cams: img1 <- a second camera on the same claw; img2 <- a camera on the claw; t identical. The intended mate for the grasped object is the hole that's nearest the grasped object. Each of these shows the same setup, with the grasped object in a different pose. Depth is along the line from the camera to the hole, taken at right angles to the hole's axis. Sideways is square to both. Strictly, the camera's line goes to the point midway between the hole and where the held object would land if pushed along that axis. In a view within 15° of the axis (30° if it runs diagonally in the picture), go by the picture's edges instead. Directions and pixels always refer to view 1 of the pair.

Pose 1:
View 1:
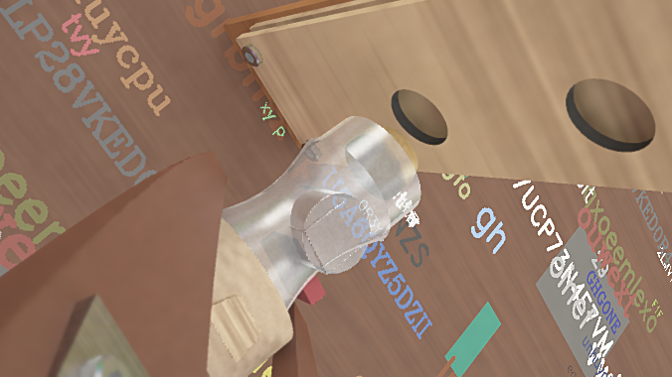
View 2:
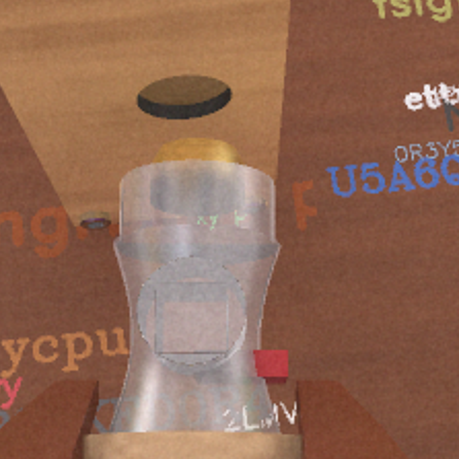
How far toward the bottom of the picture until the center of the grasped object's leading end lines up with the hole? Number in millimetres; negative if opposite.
-1.8
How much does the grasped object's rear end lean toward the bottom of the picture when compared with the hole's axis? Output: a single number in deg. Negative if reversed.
-6.7
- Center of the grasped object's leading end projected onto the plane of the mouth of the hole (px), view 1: (424, 122)

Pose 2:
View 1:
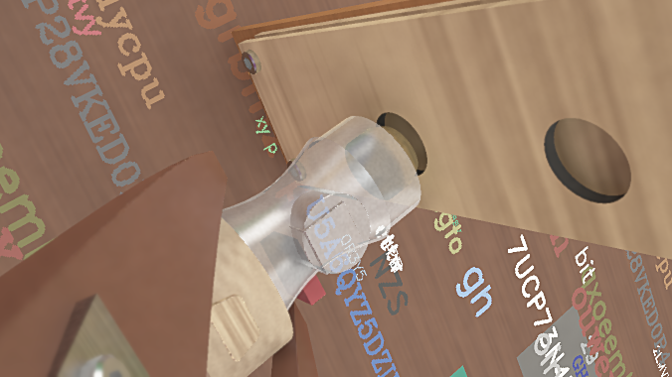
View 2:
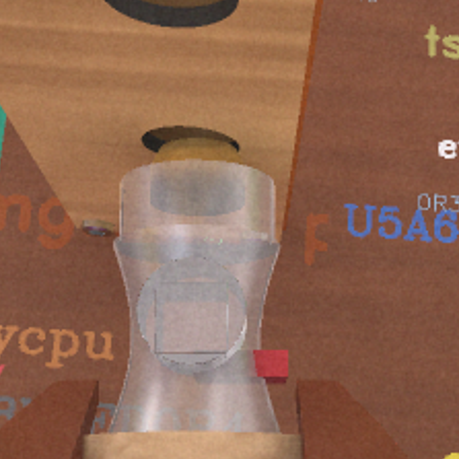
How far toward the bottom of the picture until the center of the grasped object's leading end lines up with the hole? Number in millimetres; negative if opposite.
-0.6
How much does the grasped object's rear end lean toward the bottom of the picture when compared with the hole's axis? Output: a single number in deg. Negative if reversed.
3.8
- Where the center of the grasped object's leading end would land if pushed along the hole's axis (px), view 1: (398, 148)
